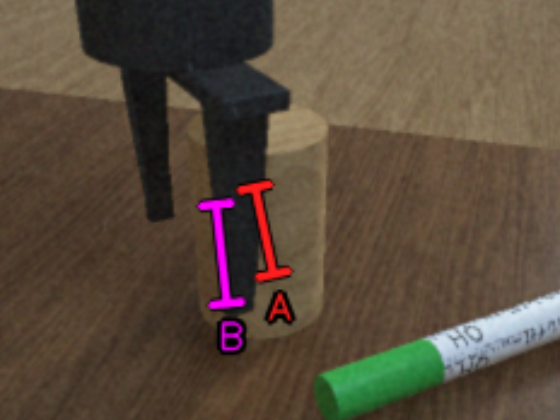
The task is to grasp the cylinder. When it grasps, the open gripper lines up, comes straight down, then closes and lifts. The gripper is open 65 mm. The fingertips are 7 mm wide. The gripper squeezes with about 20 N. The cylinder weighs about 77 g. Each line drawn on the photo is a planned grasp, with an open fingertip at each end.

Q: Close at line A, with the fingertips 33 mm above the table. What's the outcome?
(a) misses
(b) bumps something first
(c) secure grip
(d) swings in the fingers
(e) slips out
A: c
